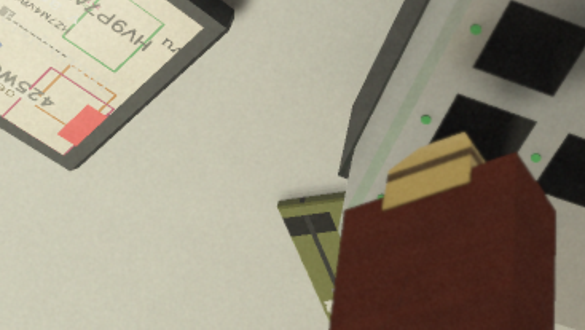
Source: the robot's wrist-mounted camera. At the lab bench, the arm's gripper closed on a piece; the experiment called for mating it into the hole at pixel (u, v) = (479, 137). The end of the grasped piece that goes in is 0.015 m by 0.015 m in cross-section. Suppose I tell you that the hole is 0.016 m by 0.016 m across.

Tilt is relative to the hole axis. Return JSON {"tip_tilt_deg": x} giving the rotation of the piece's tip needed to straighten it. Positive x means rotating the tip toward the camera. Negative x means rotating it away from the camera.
{"tip_tilt_deg": -2}
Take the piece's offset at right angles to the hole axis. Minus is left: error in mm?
-4.5 mm
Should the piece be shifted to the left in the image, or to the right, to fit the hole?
It should be shifted to the right.
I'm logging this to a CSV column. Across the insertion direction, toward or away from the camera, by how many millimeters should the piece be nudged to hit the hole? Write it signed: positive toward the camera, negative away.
-6.9
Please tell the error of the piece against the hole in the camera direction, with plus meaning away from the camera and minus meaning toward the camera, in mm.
-6.9 mm
